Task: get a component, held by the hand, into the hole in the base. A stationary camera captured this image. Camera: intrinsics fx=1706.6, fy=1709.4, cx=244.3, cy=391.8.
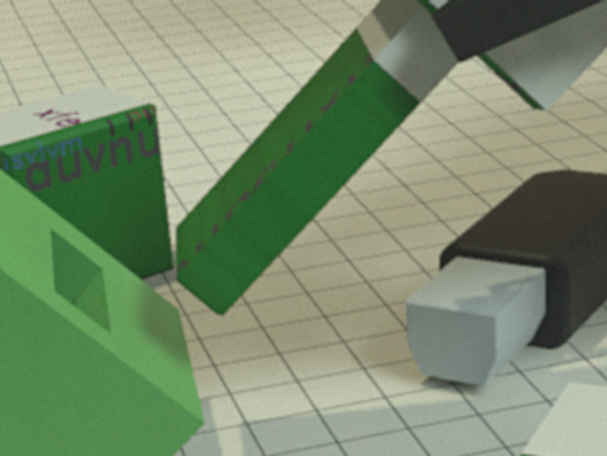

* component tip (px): (195, 273)
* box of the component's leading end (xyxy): [175, 234, 217, 314]
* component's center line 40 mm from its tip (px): (410, 38)
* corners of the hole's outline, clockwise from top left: (50, 227), (102, 268), (111, 334), (54, 291)
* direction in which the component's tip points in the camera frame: [-0.67, 0.70, 0.26]
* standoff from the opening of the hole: 9.9 mm
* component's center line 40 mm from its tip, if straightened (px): (411, 38)
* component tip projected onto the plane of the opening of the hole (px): (145, 327)
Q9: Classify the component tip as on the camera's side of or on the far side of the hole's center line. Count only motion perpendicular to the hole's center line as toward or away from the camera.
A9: far side
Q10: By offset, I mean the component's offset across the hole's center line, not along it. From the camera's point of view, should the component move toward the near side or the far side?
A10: Toward the near side.
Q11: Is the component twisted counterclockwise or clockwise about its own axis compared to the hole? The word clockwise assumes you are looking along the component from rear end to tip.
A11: clockwise
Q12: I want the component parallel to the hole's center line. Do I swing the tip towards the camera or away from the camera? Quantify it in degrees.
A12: towards, 1°
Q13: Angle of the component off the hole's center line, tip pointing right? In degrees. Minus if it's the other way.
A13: 0
